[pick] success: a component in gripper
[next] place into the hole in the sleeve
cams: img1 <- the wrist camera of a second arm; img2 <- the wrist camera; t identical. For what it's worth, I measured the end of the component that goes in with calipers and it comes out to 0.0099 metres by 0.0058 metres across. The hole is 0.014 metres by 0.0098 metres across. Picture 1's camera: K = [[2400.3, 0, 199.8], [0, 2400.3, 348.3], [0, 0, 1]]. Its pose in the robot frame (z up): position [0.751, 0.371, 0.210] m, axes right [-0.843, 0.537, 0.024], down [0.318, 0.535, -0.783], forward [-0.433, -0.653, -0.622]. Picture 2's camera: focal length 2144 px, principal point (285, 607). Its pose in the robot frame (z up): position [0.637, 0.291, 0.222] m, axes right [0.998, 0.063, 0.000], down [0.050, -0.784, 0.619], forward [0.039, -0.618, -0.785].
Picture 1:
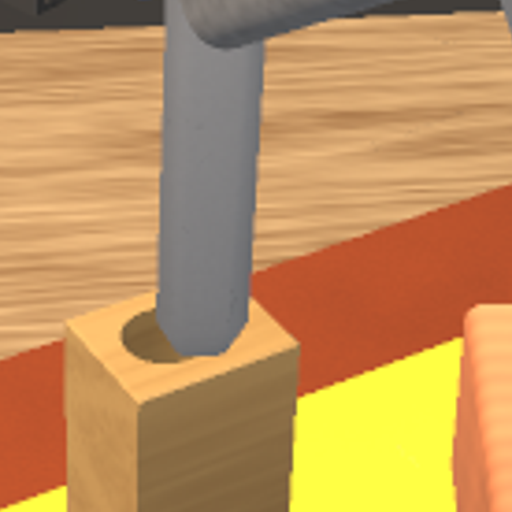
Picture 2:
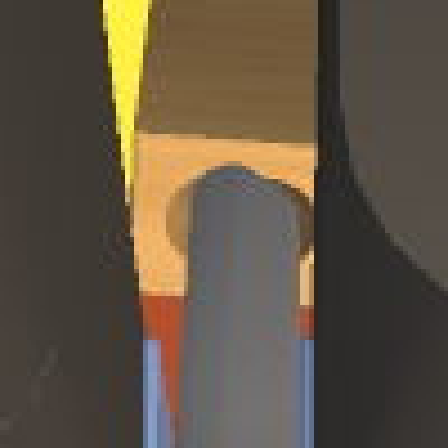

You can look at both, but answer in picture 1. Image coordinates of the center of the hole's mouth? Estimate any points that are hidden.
(182, 330)
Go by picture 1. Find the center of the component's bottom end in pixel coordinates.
(201, 345)
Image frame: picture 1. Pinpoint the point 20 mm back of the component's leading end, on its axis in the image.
(208, 195)
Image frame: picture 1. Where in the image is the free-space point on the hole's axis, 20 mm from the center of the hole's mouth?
(185, 178)
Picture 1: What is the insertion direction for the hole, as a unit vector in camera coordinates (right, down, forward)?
[-0.02, 0.78, 0.62]
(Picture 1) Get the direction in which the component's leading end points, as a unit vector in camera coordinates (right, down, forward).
[-0.04, 0.77, 0.64]
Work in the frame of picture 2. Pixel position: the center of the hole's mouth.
(241, 225)
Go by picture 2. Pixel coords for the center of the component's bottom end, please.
(246, 187)
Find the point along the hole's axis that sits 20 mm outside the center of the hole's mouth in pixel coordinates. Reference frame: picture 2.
(237, 340)
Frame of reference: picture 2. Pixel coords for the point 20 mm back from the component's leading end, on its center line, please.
(242, 296)
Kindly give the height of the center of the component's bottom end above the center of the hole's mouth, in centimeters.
0.07 cm
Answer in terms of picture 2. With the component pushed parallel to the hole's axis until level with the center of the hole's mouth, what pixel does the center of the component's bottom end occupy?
(246, 183)
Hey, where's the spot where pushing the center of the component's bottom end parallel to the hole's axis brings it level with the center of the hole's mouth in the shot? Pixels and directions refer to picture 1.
(200, 351)
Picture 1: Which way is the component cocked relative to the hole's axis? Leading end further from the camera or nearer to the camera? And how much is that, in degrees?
further, 1°
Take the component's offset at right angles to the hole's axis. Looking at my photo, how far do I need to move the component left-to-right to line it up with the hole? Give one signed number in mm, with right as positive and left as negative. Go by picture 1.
-2.1 mm
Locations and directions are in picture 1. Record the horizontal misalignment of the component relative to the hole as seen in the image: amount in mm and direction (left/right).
2.1 mm right
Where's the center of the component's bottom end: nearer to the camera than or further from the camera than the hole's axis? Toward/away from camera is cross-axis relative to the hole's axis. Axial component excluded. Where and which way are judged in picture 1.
nearer
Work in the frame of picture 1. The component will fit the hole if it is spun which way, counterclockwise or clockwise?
counterclockwise
